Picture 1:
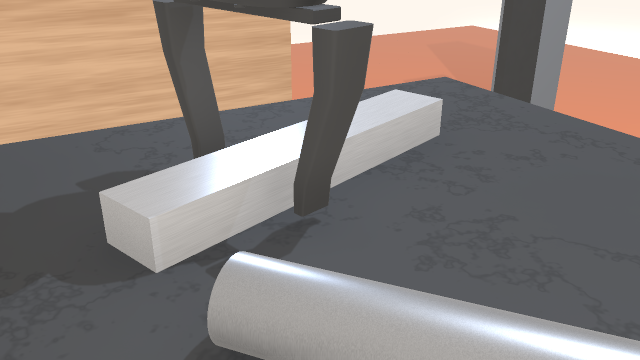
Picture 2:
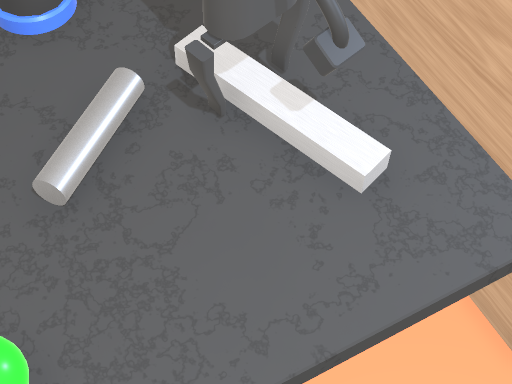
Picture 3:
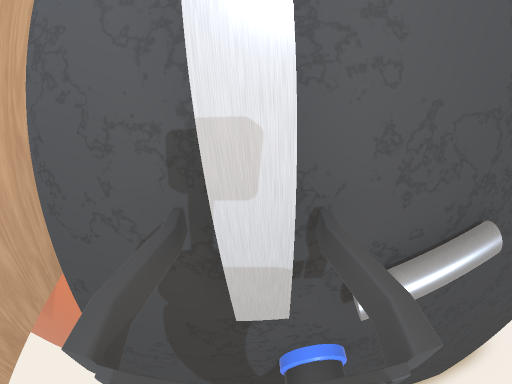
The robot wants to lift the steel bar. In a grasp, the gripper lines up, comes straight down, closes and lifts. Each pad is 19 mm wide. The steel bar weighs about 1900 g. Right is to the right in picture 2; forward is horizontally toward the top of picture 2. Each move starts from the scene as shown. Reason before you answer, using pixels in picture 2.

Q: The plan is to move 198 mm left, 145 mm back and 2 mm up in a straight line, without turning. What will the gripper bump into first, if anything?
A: Path of the gripper's tip: [249, 86] to [20, 205]
Height above the table: 8 mm to 10 mm
After 22 mm, a finger hits the steel bar at [265, 80].
Answer: The steel bar

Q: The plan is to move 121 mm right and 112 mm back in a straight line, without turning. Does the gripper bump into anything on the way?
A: Path of the gripper's tip: [249, 86] to [383, 180]
Height above the table: 8 mm to 8 mm
Nothing is in the way.
Answer: No.

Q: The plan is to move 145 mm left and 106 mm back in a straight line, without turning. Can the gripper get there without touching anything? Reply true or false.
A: Path of the gripper's tip: [249, 86] to [87, 171]
Height above the table: 8 mm to 8 mm
After 22 mm, a finger hits the steel bar at [265, 80].
Answer: false

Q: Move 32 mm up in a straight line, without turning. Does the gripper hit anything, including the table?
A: Path of the gripper's tip: [249, 86] to [249, 63]
Height above the table: 8 mm to 40 mm
Nothing is in the way.
Answer: No.
